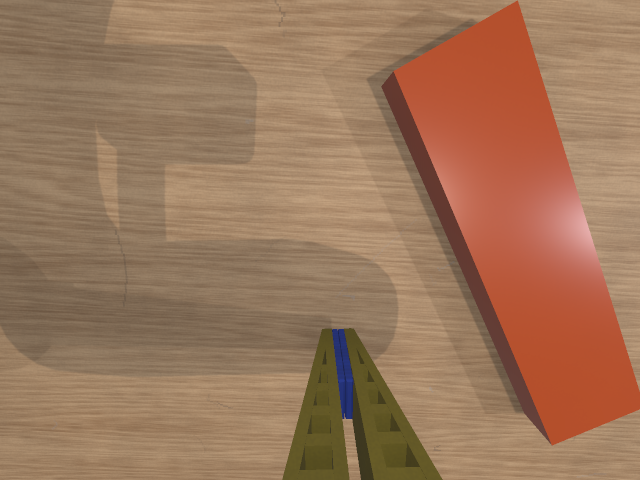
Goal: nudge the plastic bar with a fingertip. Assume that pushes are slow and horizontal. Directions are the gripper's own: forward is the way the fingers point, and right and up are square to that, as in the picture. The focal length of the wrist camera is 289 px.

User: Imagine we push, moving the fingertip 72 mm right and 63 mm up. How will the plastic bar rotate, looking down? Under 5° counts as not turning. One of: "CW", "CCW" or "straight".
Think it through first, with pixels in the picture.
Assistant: The push goes from [337, 344] to [534, 188].
In the picture, it goes mostly right.
The center of mass is at [521, 257].
The push's line passes above the center of mass.
Pushing right, above the center of mass, turns it clockwise.
Answer: CW
